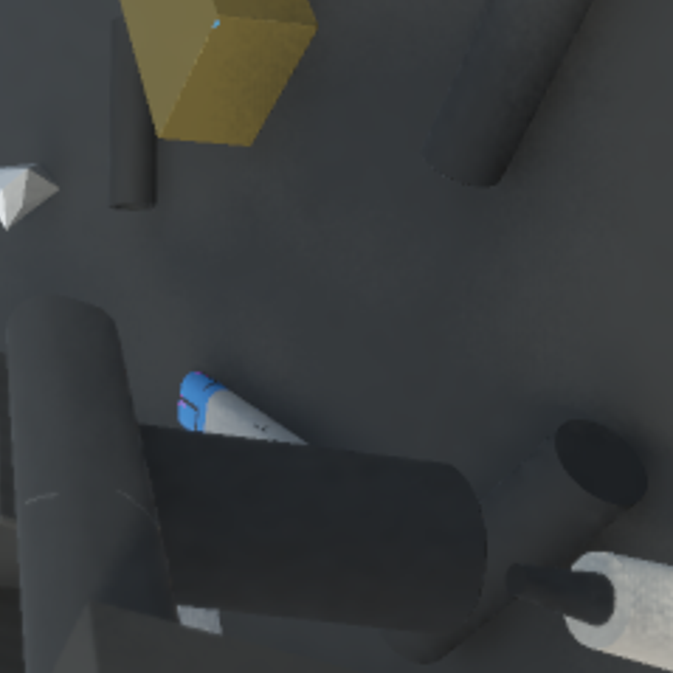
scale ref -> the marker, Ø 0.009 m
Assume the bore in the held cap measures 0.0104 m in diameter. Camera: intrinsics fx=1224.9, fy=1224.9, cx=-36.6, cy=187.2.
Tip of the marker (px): (515, 579)
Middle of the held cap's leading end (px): (441, 547)
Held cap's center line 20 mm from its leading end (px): (215, 520)
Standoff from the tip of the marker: 6.8 mm
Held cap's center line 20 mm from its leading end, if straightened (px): (226, 494)
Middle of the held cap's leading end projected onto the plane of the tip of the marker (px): (511, 564)
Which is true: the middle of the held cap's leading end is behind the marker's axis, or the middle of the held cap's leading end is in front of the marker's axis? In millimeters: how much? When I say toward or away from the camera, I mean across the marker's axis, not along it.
Behind, 0.7 mm
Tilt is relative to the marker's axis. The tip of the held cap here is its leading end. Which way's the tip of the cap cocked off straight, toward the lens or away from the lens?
Toward
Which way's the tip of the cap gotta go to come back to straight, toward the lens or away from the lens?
Away
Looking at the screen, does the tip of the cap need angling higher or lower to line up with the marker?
Lower
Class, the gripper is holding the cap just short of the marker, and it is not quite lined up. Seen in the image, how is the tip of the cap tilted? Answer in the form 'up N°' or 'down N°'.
up 6°
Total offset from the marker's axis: 1.4 mm
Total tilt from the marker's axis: 8°
